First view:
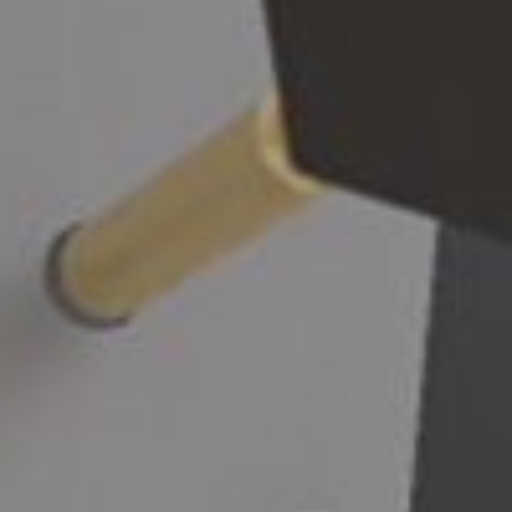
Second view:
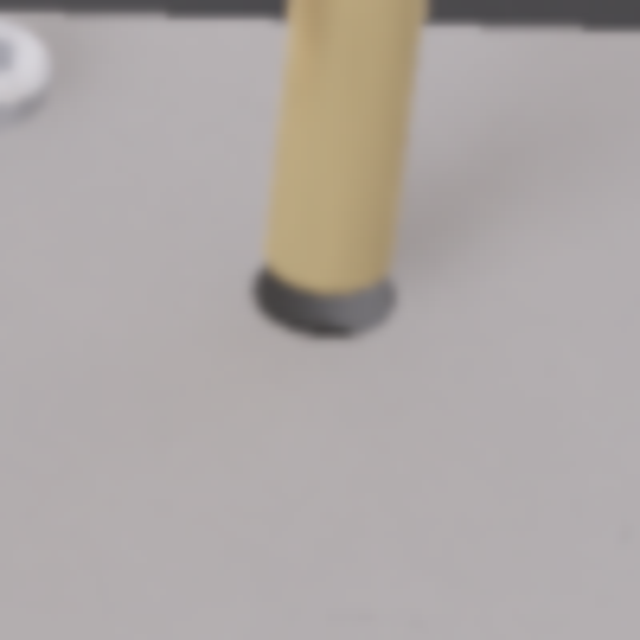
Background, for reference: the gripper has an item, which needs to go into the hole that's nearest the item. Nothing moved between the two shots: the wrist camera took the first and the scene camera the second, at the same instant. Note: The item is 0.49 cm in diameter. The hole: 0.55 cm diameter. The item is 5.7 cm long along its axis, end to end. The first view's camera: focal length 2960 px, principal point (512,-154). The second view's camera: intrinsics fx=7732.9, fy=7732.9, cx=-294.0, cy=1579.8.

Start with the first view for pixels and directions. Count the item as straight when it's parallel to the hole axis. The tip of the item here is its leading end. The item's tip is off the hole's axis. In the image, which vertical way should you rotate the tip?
Down
